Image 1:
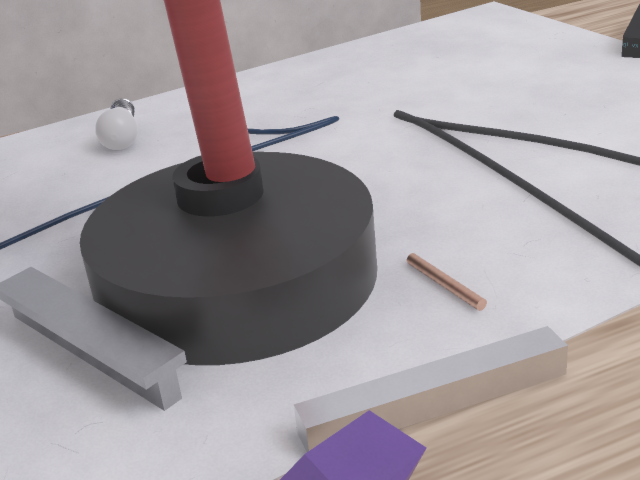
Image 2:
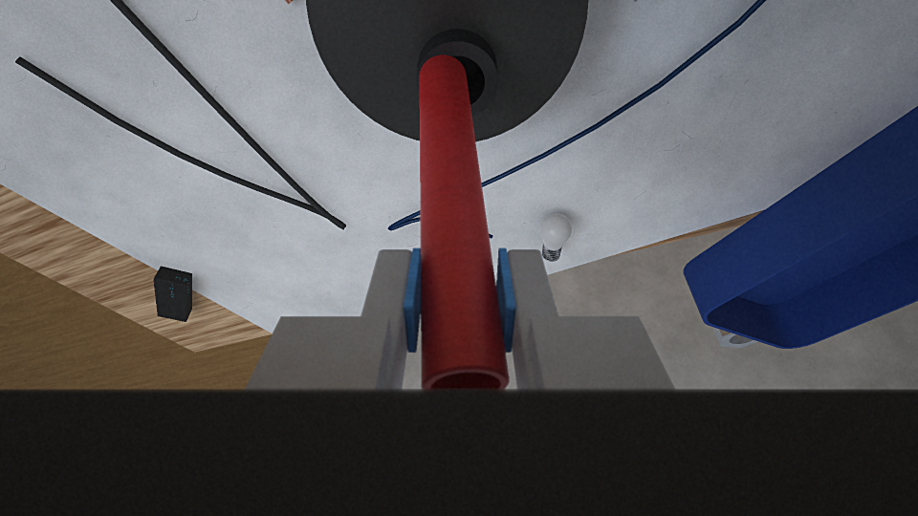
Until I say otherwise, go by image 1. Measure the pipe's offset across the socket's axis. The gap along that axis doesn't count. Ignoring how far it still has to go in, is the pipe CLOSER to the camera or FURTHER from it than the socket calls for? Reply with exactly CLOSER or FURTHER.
CLOSER
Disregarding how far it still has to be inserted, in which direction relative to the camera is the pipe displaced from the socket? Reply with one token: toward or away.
toward
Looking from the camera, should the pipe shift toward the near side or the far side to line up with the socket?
Far side
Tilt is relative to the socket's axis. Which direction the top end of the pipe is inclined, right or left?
It is inclined to the left.
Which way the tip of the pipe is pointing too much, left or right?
It points too much to the right.
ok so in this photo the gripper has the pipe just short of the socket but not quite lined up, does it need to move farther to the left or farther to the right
farther to the left
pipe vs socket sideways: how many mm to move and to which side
4.9 mm, left
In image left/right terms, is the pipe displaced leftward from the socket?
No
